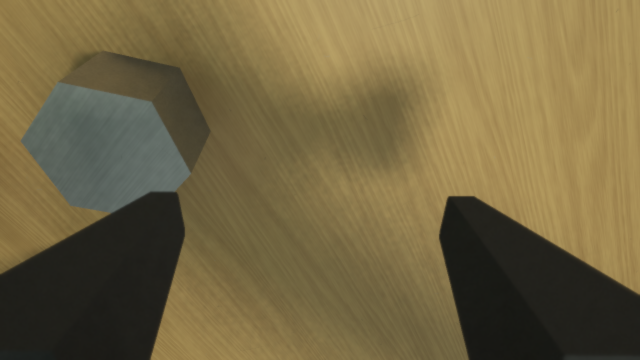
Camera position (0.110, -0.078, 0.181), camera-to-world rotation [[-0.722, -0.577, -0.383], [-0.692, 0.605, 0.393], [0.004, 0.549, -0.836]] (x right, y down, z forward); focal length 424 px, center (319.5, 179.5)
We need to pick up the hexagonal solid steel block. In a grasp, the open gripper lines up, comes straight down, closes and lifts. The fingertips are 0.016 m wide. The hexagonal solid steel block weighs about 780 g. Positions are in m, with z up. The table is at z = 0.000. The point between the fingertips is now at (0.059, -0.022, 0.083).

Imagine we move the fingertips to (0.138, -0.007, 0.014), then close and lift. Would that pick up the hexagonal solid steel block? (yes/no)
no
